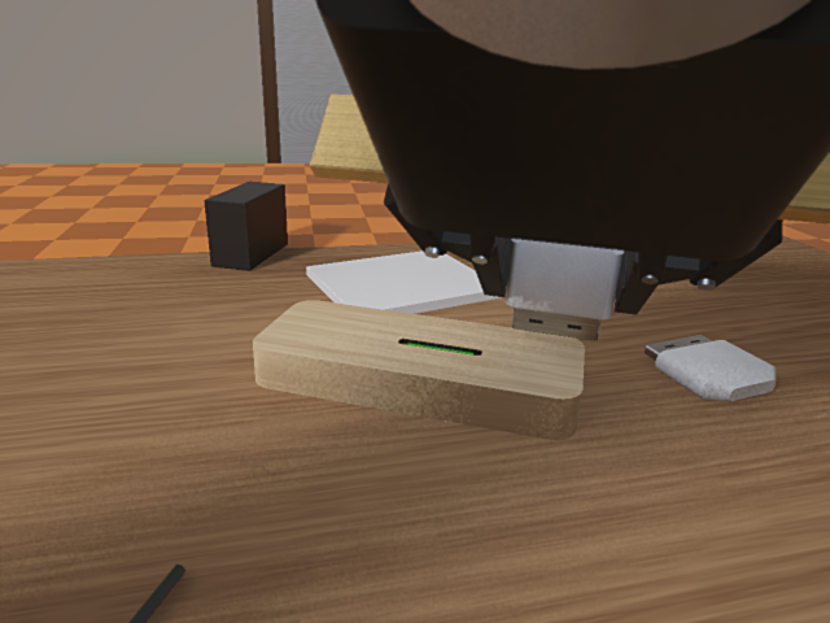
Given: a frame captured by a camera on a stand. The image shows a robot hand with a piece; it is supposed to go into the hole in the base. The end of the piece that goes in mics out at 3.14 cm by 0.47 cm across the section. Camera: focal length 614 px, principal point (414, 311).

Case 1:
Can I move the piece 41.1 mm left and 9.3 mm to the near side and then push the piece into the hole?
Yes. It's already straight, so go ahead.
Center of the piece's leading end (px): (553, 332)
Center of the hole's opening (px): (439, 346)
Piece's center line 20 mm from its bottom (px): (561, 282)
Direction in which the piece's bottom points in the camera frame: [-0.03, 0.90, 0.43]
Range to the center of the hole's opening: 22.7 cm
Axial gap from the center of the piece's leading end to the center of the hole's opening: 6.1 mm
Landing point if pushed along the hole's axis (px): (551, 347)
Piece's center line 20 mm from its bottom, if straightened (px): (560, 281)
